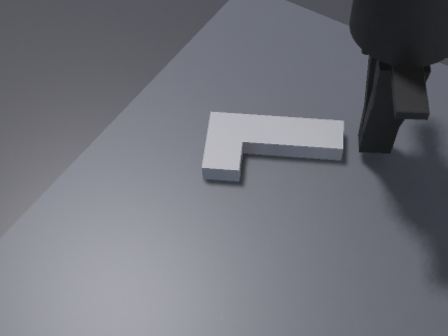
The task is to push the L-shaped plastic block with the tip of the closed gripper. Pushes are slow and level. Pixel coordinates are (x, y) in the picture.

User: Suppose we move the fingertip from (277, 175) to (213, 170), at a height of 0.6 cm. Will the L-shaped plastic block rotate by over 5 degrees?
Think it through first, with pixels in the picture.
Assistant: In the picture, it goes mostly left.
The center of mass is at (264, 140).
The push's line passes below the center of mass.
Pushing left, below the center of mass, turns it clockwise.
Answer: Yes
